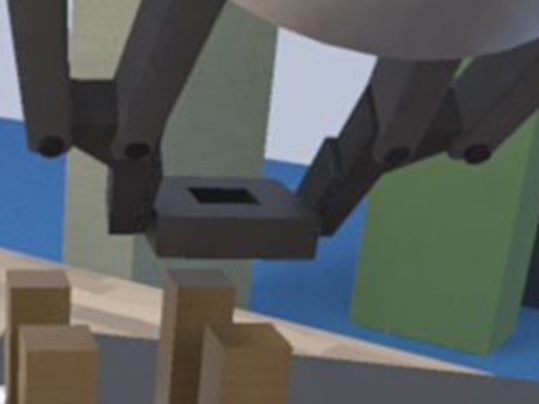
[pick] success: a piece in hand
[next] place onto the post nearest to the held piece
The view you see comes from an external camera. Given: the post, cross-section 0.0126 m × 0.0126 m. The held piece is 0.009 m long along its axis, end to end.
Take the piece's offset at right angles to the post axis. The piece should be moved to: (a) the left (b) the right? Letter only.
a
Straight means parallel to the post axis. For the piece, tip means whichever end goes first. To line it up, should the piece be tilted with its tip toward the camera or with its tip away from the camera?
Tilt it 2° with its tip toward the camera.
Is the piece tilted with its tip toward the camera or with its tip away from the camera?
It's tilted 2° with its tip away from the camera.
